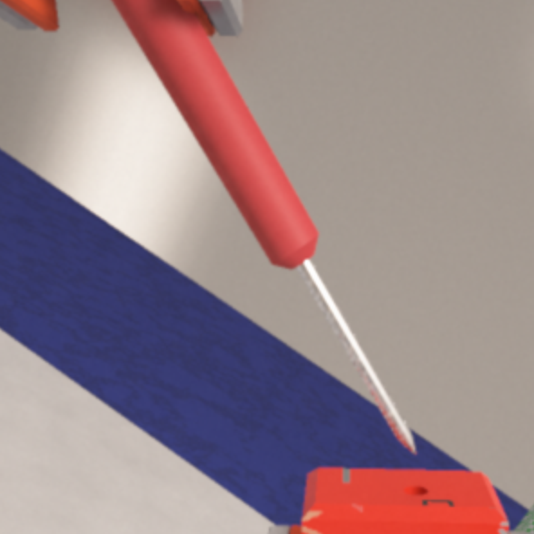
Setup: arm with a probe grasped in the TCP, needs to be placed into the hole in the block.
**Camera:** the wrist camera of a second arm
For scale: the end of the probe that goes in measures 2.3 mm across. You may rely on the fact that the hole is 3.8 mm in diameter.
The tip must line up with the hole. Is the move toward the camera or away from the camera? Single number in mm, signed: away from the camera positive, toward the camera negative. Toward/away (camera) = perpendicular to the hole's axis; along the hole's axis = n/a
-3
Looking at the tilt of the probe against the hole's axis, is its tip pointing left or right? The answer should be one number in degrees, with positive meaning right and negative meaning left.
32
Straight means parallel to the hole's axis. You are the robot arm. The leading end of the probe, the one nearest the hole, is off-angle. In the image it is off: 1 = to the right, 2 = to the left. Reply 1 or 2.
1
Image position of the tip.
x=414, y=453
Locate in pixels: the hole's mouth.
x=416, y=490
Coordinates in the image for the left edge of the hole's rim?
x=403, y=489
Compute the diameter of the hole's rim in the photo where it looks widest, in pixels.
25 px
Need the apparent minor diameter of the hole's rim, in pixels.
10 px
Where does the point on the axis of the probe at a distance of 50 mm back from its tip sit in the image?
x=227, y=132
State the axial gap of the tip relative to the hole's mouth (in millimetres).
5 mm
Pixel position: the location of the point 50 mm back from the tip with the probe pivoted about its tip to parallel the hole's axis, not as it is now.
x=443, y=64
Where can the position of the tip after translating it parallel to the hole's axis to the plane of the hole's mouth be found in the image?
x=412, y=482
